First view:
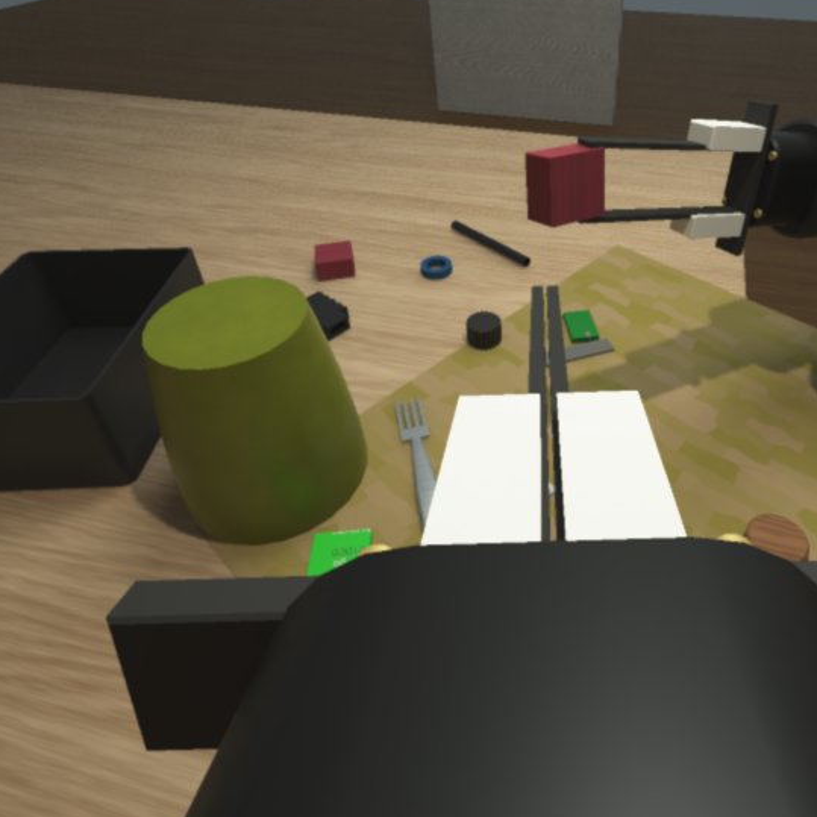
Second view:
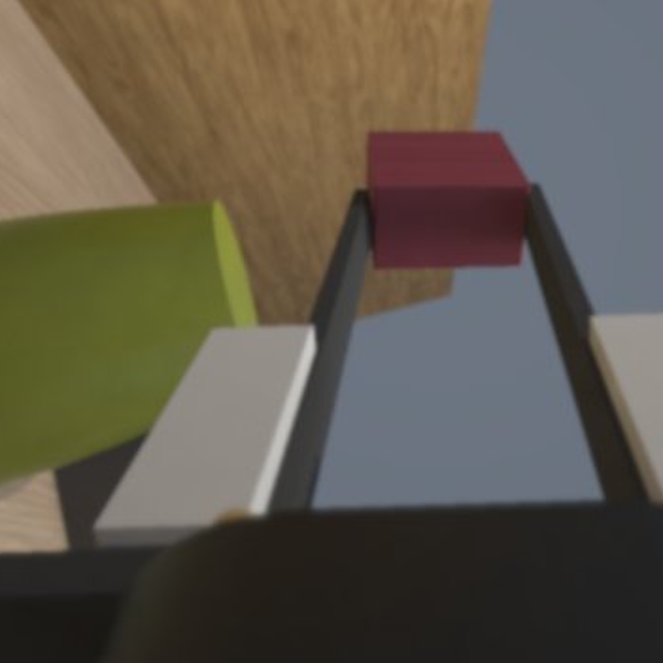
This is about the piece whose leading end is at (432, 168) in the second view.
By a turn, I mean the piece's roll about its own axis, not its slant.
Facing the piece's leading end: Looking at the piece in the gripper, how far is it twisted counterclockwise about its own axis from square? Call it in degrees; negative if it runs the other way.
5
